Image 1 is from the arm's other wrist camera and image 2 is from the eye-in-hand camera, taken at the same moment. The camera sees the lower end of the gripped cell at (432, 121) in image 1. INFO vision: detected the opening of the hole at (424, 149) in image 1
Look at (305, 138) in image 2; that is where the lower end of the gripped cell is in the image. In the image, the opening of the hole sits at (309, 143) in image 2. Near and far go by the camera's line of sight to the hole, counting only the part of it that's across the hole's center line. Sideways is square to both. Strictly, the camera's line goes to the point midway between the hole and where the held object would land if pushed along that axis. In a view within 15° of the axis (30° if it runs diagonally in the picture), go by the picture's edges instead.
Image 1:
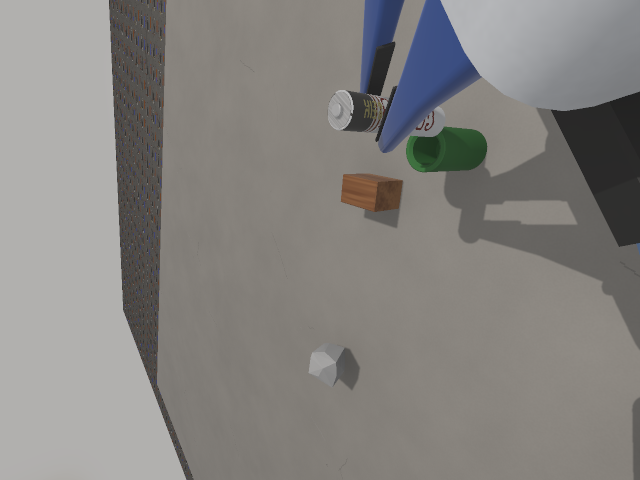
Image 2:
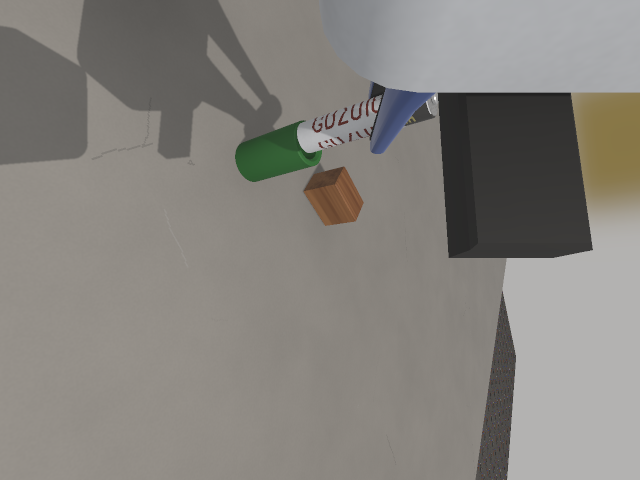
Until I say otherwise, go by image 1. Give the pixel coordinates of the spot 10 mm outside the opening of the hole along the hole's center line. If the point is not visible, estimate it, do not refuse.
(408, 148)
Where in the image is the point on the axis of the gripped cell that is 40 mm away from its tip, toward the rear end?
(349, 111)
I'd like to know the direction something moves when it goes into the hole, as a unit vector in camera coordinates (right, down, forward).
[0.77, -0.15, 0.62]
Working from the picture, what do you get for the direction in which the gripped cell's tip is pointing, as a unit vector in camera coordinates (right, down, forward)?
[0.78, -0.14, 0.61]
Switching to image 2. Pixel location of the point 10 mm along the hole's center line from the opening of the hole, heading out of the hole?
(330, 136)
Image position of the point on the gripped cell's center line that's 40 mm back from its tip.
(418, 102)
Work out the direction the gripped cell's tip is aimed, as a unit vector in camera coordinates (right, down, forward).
[-0.82, 0.08, 0.57]
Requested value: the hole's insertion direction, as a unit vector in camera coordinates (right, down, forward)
[-0.81, 0.10, 0.57]
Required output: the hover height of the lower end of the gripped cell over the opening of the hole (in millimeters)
7 mm
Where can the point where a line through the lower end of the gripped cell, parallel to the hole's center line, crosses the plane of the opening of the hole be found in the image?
(290, 143)
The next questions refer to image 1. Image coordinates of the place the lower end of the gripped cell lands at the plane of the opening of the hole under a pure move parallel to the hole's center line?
(443, 122)
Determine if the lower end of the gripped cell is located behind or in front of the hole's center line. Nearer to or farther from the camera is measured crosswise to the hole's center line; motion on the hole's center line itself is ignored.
In front
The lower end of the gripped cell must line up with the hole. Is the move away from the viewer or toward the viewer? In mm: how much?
Away, 6 mm
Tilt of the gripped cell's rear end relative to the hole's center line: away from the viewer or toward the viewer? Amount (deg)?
Away, 1°
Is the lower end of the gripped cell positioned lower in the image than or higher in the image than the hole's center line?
Higher
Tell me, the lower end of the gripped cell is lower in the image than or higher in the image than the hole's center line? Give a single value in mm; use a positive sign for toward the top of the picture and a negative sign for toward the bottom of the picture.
10
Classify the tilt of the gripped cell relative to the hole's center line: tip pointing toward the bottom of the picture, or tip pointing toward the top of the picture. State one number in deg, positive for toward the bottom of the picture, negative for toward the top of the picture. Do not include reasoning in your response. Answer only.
0
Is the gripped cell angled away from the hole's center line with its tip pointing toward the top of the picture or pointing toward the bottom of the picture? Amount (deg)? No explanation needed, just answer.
0°
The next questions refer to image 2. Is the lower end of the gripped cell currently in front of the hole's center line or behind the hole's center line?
In front
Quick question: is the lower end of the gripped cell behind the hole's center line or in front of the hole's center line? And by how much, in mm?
In front, 11 mm
